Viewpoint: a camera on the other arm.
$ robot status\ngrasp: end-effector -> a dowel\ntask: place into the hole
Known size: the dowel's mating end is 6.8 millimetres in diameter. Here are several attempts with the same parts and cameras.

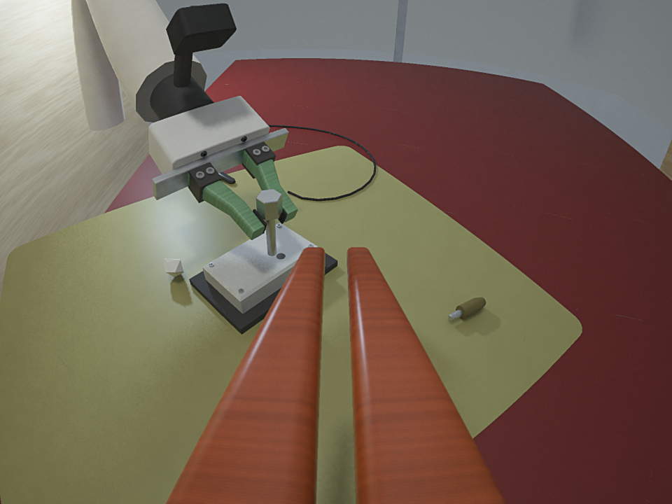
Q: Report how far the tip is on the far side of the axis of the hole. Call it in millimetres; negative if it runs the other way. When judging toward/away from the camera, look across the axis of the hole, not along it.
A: -5.2

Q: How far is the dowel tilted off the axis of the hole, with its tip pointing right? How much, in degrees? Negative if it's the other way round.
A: -1

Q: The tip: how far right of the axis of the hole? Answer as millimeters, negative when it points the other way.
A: -6.3
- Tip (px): (272, 253)
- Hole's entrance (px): (280, 256)
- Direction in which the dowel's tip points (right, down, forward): [-0.07, 0.74, 0.67]
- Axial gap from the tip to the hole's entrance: 8.1 mm

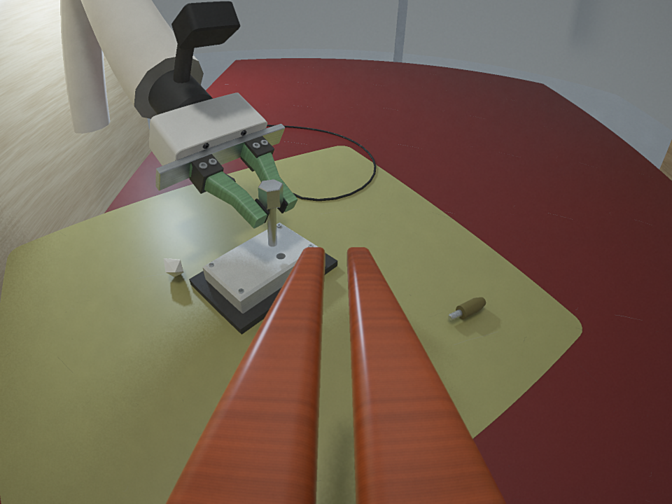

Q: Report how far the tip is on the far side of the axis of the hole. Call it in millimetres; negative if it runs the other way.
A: 3.7

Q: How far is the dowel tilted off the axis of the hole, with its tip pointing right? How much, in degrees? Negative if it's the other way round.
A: -2

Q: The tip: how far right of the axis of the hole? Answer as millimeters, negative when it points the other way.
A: -5.3
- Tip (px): (272, 244)
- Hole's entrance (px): (280, 256)
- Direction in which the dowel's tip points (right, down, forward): [-0.07, 0.78, 0.63]
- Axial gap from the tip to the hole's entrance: 9.2 mm

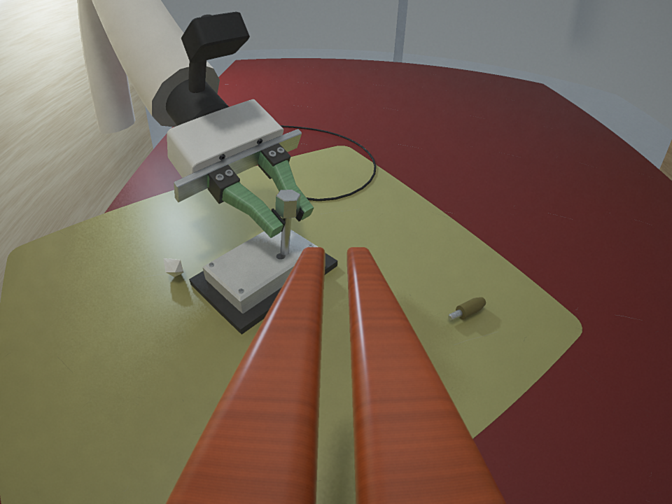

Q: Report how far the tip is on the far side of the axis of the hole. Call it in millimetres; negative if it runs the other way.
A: 2.7

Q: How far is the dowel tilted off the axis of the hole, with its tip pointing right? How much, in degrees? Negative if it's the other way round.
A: -6

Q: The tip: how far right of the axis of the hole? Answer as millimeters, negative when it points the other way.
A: 3.1
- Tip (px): (284, 252)
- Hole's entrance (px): (280, 256)
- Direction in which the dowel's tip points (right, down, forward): [-0.13, 0.79, 0.60]
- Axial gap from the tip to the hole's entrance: 0.8 mm

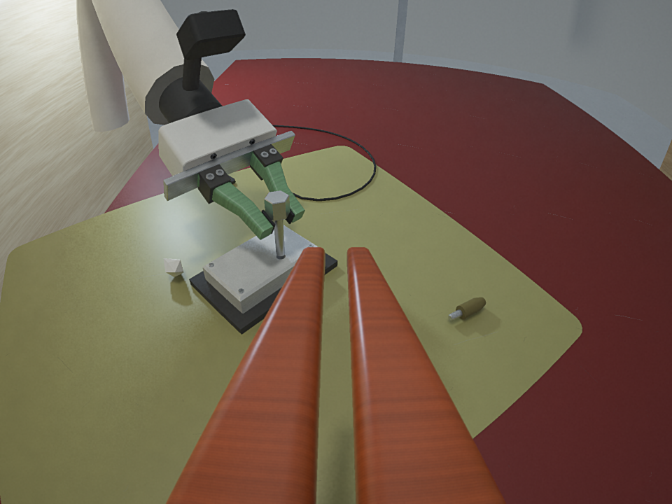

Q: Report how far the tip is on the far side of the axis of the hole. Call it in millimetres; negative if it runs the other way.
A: 0.0

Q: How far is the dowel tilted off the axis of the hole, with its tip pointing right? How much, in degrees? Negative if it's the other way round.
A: 0

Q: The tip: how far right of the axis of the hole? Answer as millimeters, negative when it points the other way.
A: 0.0
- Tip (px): (280, 253)
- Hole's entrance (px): (280, 256)
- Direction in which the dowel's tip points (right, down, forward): [-0.04, 0.76, 0.65]
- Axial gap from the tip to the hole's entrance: 2.5 mm

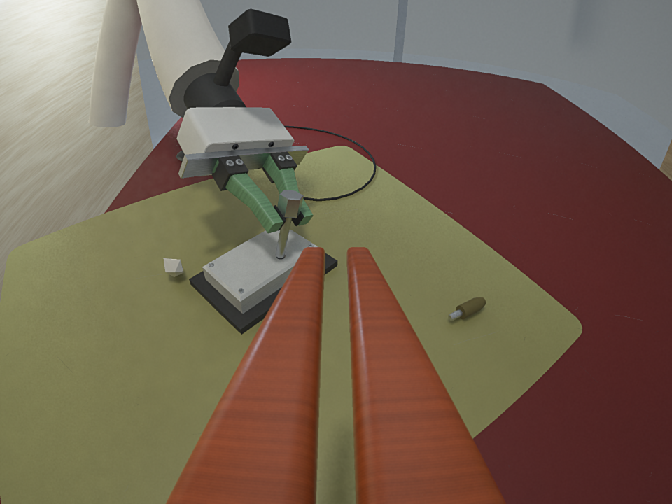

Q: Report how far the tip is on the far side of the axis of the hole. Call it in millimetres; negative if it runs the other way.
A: -1.3

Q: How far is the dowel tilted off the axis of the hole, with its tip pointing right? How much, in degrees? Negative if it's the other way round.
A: -13

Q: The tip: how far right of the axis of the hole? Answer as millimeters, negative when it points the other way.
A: -0.7
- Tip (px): (279, 255)
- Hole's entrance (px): (280, 256)
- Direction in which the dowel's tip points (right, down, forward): [-0.23, 0.84, 0.49]
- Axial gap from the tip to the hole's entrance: 1.7 mm

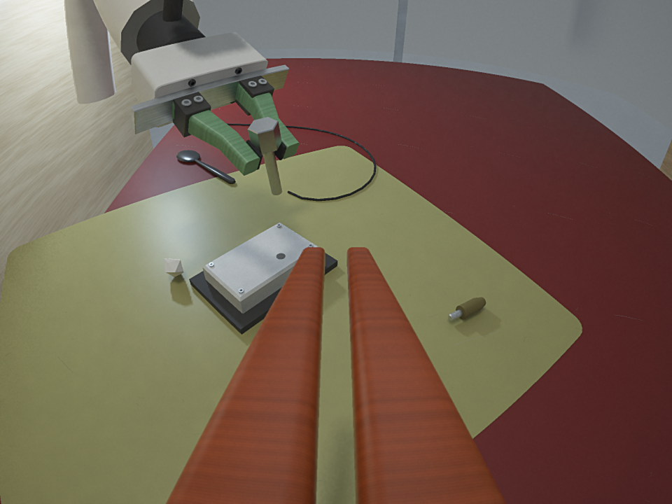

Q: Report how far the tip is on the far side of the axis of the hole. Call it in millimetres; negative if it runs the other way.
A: -11.3

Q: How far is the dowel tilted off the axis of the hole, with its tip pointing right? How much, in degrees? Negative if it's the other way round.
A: 7

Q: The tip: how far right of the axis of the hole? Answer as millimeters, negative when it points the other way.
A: 0.4
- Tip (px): (277, 192)
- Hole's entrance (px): (280, 256)
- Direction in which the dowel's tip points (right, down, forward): [0.05, 0.62, 0.78]
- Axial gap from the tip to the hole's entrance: 63.5 mm

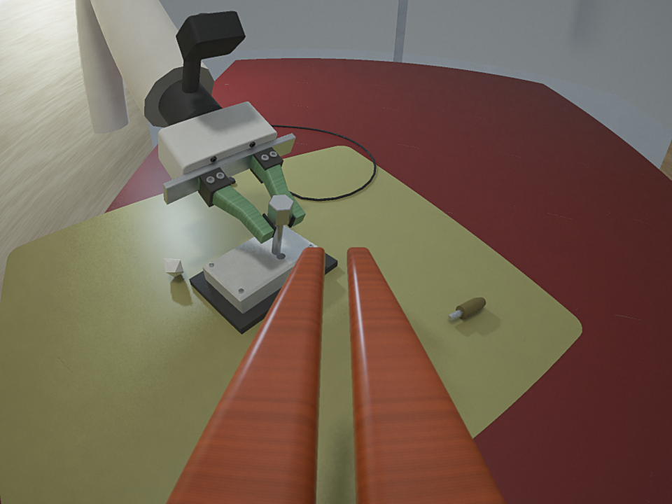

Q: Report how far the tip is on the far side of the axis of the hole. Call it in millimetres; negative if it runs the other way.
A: 1.5

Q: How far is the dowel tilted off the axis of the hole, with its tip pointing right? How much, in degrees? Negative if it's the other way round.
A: -7

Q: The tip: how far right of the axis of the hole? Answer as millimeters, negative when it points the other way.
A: -3.4
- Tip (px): (275, 251)
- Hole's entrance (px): (280, 256)
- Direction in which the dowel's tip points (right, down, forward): [-0.19, 0.64, 0.74]
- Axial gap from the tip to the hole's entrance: 3.5 mm

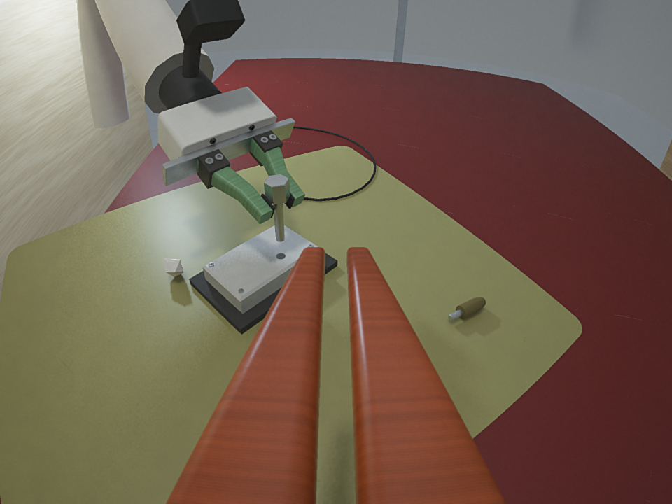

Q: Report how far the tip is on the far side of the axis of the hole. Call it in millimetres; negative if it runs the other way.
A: 3.7

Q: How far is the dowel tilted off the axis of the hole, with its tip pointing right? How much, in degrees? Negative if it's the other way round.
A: 0

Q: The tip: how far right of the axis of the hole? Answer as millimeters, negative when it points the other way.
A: 0.6
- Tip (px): (280, 239)
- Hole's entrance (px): (280, 256)
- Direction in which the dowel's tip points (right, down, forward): [-0.04, 0.76, 0.65]
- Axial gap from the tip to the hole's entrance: 13.3 mm
